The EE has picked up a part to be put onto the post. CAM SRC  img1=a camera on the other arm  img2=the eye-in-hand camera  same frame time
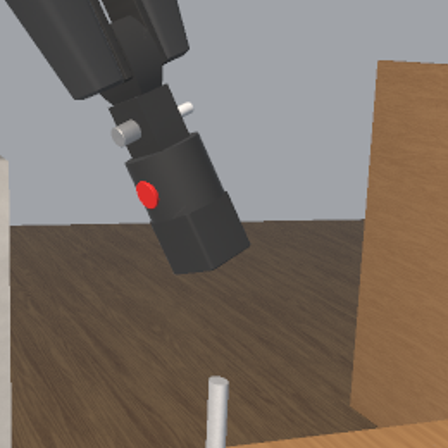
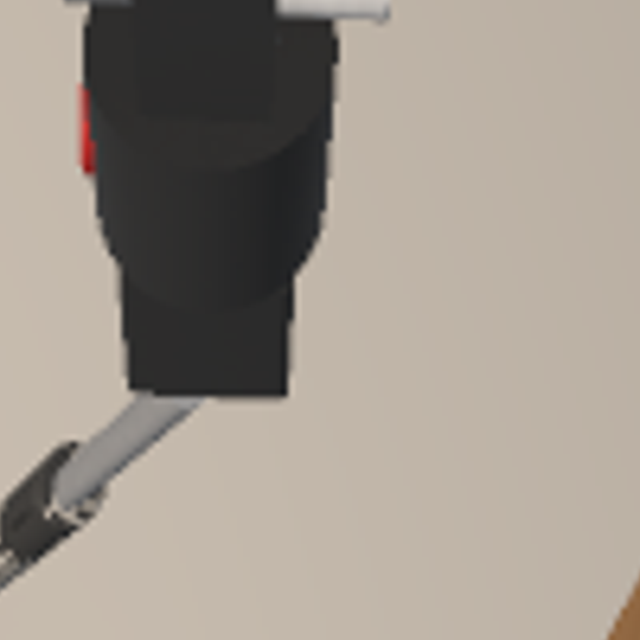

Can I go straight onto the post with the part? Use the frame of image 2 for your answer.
No. Tilt the part's rear end 19° right and 18° toward the bottom of the picture, pivoting on its leading end. Twist it 18° clockwise, as seen from its rear end. Move the part 0.86 cm right and 0.48 cm toward the top of the picture. Then push it straight on.
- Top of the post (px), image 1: [218, 380]
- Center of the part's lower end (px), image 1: [212, 260]
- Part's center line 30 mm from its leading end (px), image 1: [150, 124]
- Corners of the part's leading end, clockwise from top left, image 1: [173, 275], [212, 250], [253, 245], [212, 271]
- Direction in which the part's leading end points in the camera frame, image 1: [0.38, 0.88, 0.28]
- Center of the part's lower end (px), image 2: [212, 316]
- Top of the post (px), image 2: [193, 377]
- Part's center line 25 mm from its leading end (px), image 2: [210, 45]
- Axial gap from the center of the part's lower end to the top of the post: 2.92 cm
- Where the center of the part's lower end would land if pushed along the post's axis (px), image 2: [101, 422]
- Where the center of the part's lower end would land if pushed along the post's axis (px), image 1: [207, 395]

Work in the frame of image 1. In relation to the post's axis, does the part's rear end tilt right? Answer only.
No

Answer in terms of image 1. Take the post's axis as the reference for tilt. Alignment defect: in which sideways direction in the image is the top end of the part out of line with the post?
Left
